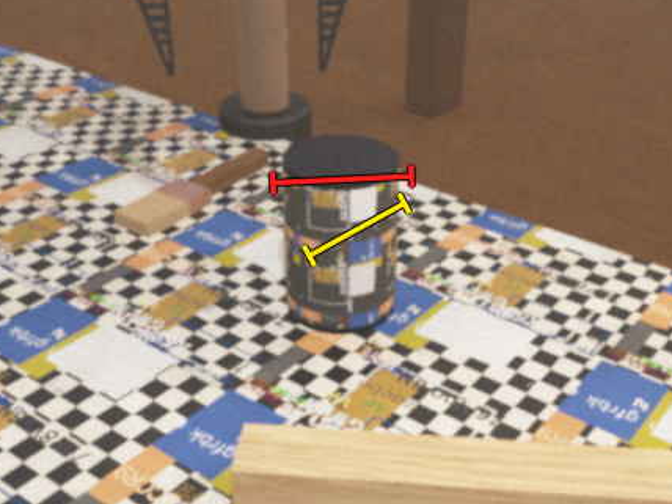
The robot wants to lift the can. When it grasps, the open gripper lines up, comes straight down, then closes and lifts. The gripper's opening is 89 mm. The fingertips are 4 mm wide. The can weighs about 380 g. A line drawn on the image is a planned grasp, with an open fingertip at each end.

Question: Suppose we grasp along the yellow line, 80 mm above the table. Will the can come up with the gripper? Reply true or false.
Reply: false
